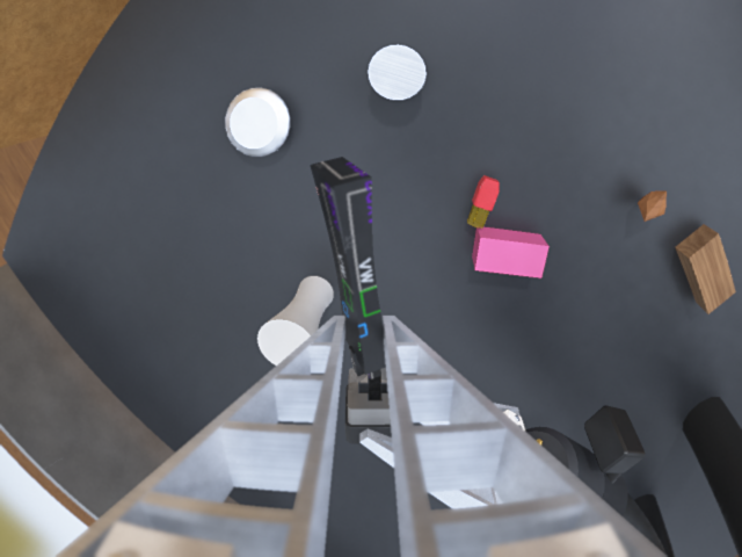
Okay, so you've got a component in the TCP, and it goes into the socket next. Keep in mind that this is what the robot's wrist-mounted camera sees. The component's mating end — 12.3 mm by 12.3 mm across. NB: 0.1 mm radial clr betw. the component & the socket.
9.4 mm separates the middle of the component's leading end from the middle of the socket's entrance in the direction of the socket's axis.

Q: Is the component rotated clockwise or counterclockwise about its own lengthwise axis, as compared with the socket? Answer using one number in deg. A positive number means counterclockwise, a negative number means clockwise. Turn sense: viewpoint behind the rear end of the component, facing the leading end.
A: 23
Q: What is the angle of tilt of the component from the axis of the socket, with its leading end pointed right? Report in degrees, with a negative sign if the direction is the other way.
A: 7
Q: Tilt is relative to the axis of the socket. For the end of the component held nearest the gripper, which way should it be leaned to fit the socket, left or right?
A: right
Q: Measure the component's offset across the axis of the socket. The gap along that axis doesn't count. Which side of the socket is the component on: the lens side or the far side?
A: the far side
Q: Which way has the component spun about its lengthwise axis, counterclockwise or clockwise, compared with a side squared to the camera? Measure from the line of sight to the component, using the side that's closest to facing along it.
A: counterclockwise
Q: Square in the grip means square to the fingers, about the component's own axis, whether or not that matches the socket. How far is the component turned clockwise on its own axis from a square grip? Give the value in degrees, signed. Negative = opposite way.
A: -23
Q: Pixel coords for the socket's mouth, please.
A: (374, 387)
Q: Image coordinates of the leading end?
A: (369, 367)
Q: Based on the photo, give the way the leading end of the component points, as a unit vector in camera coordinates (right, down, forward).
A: [0.12, 0.80, 0.58]
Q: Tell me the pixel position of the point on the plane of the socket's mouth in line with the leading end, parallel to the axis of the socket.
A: (369, 382)
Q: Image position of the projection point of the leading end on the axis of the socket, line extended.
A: (375, 372)
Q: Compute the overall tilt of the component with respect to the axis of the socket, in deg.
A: 7°
